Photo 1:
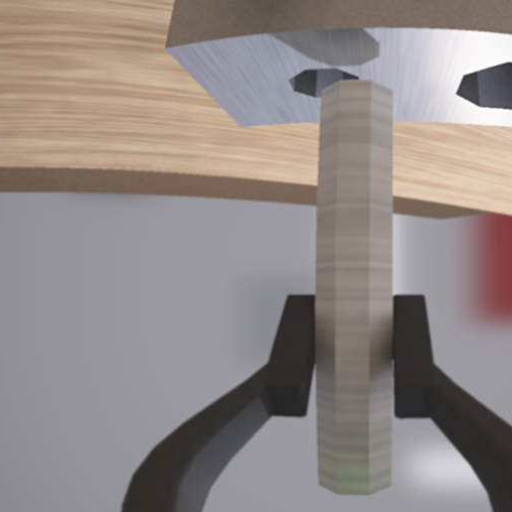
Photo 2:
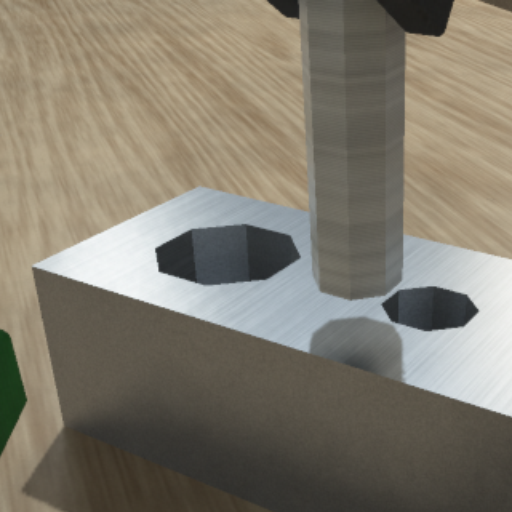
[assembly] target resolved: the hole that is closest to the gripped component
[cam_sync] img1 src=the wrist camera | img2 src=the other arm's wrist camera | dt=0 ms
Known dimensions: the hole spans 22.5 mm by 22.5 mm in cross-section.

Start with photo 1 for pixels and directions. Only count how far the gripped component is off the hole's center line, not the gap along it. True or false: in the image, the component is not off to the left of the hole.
True
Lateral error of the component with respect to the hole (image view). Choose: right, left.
Right
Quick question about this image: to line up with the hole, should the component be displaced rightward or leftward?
It should be displaced leftward.
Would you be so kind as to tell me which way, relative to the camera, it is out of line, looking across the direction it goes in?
Toward the camera
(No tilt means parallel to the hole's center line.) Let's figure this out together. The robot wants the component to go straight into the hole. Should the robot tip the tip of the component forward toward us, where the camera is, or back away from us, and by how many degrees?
Forward toward us, 3 degrees.
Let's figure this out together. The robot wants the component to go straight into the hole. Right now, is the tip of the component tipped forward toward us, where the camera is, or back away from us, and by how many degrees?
Back away from us, 3 degrees.
